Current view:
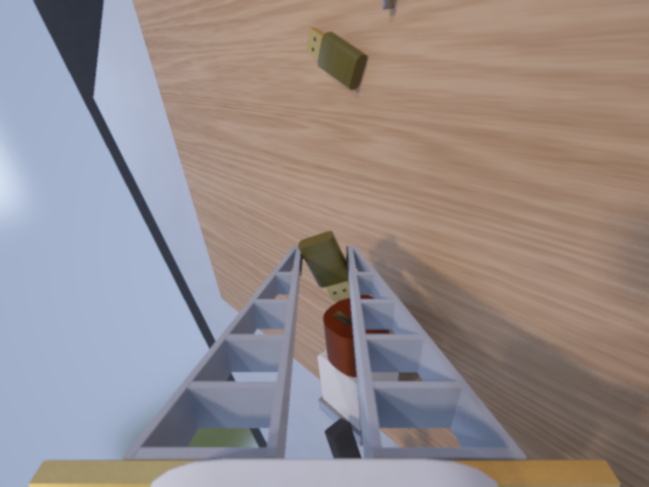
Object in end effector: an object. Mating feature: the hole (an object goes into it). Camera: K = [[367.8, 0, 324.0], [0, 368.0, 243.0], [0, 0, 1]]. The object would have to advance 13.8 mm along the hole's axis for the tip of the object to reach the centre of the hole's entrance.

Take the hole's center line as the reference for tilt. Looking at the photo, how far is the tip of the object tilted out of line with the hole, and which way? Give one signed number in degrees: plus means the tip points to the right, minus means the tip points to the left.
17.5°

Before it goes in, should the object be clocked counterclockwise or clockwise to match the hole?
clockwise

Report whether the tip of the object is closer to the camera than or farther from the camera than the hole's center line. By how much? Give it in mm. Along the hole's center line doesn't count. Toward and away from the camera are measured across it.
1 mm farther

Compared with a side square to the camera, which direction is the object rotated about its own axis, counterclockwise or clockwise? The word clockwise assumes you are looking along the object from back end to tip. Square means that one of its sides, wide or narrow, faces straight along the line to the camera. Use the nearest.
Clockwise

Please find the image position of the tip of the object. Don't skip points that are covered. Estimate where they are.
[343, 296]

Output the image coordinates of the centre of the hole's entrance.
[343, 318]

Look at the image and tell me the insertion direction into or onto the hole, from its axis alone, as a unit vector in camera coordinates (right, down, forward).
[0.08, 0.85, 0.51]

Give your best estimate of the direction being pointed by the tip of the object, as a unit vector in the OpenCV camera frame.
[0.38, 0.78, 0.49]

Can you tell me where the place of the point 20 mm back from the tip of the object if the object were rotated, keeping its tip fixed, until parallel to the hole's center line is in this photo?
[341, 265]
